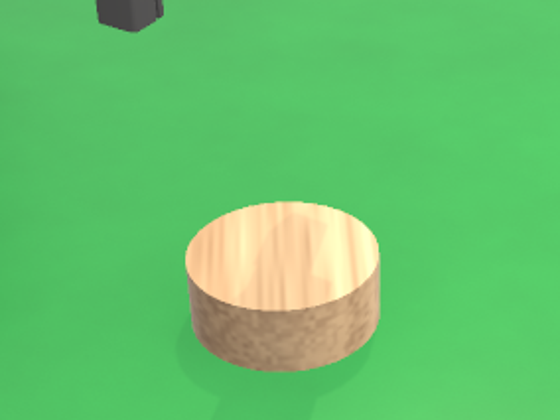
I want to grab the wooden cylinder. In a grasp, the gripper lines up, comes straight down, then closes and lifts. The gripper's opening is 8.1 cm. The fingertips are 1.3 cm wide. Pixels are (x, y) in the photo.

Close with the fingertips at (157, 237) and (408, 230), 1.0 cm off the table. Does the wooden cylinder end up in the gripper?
No
